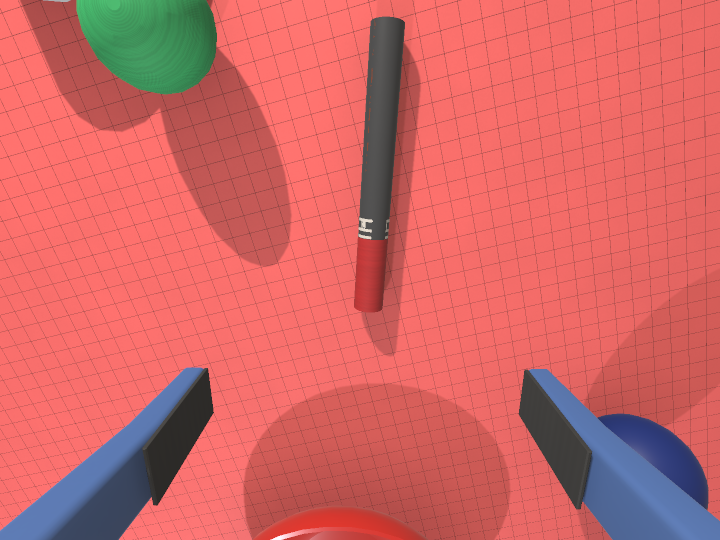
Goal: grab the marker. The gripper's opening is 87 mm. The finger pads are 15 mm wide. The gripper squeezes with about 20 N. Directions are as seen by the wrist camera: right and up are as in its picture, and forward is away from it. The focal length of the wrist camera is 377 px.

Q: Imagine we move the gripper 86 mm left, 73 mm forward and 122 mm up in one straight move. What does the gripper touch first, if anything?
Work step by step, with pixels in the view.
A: Path of the gripper's tip: (365, 391) to (181, 85)
Height above the table: 114 mm to 11 mm
Nothing is in the way.
Answer: Nothing

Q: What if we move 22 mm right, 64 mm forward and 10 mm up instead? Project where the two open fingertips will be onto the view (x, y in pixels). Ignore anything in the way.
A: (316, 323) and (510, 324)

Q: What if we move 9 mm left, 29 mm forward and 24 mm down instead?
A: (218, 431) and (461, 432)
